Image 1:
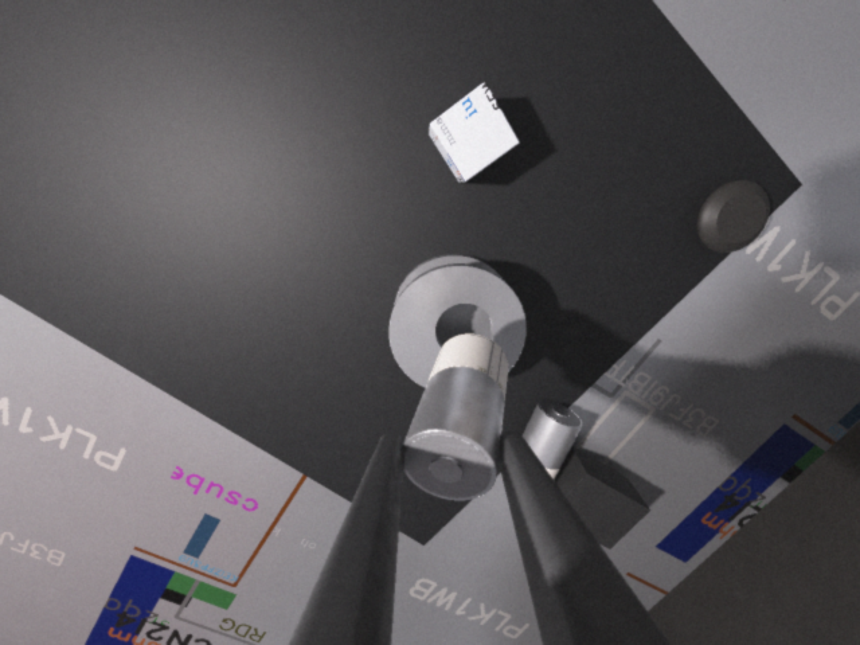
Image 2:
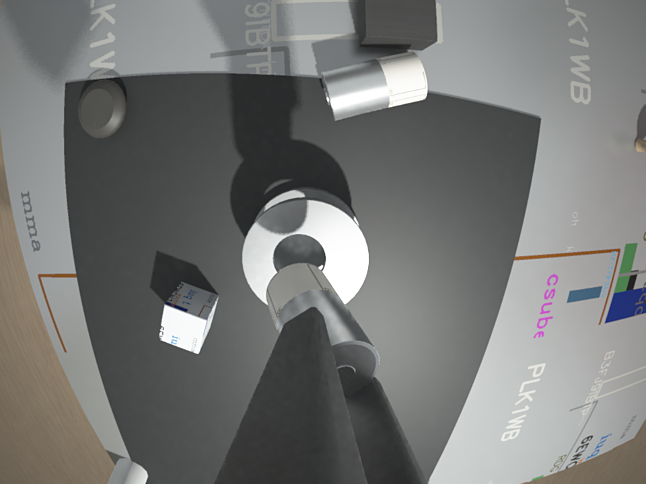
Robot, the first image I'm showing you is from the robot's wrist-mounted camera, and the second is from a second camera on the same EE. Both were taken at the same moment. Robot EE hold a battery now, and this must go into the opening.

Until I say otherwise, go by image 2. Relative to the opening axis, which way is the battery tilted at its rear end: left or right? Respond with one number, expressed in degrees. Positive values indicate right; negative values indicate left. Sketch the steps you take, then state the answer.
Tip at [297, 291]
50 mm back along its center line: [330, 356]
If it were straight, that would be at [293, 349]
The difference has a component of 38.0 px right
At about 2.55 px/mm, that's 38.0 / 2.55 = 14.9 mm
Its rear end leans asin(14.9 / 50) = 17° that way, so its tip points left
So: 17
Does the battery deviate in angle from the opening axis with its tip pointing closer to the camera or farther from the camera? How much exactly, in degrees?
5° closer
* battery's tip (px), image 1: [472, 363]
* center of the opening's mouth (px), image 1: [464, 331]
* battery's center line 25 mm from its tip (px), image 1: [464, 398]
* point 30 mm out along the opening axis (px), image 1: [469, 351]
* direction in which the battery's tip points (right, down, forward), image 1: [0.22, -0.48, 0.85]
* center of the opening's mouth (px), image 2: [299, 259]
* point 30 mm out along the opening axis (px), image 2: [297, 279]
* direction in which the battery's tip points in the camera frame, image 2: [-0.32, -0.41, 0.86]
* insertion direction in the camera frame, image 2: [-0.03, -0.32, 0.95]
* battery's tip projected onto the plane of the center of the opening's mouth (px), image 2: [299, 259]
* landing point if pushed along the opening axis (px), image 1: [463, 331]
